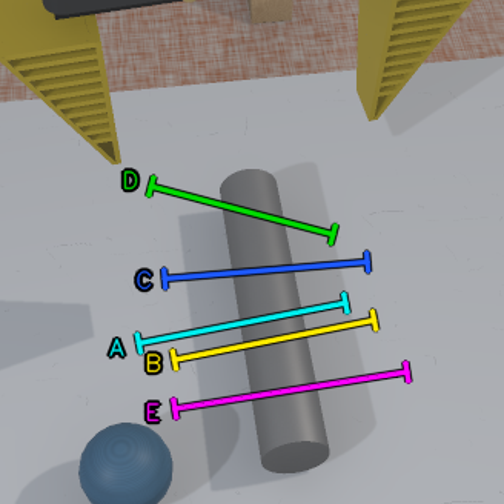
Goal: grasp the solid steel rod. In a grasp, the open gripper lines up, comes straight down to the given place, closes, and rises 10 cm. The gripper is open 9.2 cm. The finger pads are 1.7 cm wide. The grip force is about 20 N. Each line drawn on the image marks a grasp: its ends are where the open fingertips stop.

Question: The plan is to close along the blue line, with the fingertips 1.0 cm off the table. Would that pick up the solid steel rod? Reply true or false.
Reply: true
